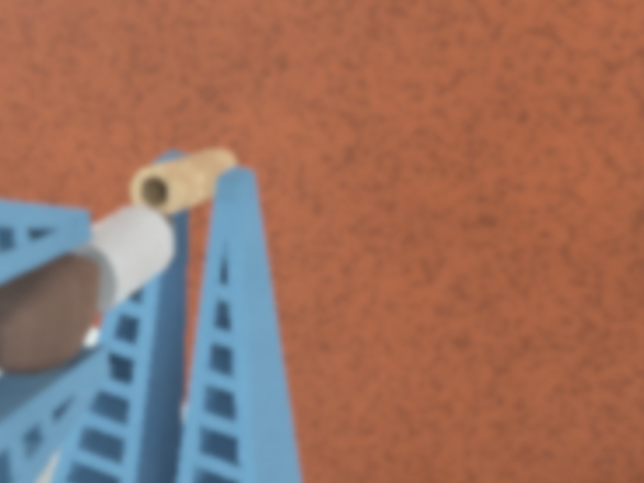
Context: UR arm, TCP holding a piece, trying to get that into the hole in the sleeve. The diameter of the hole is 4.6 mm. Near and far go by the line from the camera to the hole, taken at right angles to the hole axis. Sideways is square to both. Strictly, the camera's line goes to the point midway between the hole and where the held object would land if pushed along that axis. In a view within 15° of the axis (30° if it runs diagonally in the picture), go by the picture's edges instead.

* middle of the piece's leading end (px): (161, 226)
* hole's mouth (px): (153, 192)
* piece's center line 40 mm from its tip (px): (11, 327)
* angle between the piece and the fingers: 6.3°
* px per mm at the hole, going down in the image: 6.9
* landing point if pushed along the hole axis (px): (166, 224)
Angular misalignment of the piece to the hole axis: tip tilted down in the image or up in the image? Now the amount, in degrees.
up, 6.2°
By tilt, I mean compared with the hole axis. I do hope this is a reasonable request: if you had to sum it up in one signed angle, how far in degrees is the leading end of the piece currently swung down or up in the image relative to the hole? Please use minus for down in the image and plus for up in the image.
+6.2°
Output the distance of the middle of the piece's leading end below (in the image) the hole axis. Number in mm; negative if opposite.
4.9
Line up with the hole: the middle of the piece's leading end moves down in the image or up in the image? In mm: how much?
up, 4.9 mm
